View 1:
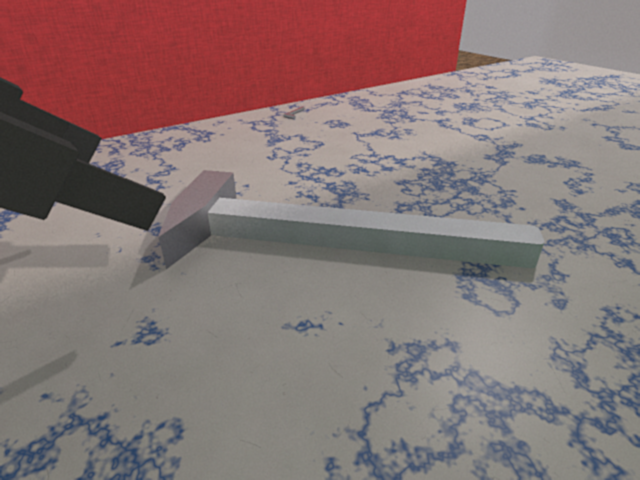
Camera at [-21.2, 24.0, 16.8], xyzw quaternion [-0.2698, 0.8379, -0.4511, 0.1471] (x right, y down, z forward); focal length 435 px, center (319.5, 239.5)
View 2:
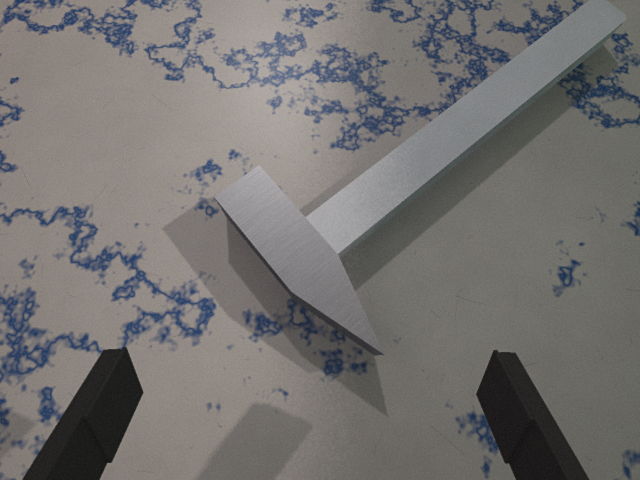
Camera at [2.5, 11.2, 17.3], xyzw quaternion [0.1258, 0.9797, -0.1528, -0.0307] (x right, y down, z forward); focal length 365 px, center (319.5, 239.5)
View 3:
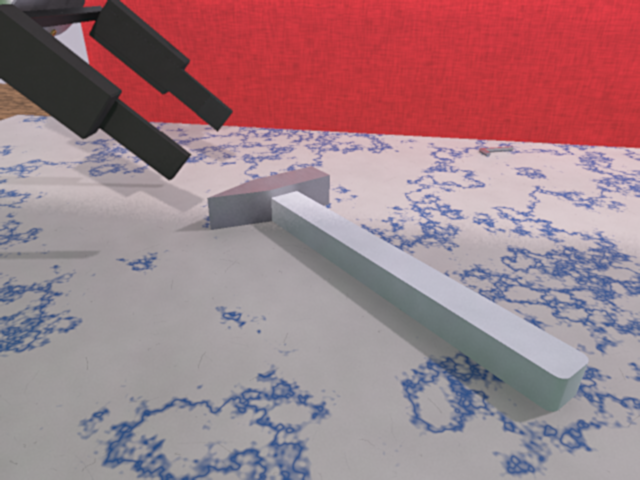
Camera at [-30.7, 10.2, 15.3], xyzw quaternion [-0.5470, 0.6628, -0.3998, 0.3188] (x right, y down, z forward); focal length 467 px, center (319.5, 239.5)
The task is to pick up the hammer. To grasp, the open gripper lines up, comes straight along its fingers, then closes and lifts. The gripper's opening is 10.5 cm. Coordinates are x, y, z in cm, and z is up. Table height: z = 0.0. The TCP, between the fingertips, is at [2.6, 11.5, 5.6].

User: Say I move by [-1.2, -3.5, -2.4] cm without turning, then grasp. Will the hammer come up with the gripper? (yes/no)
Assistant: no
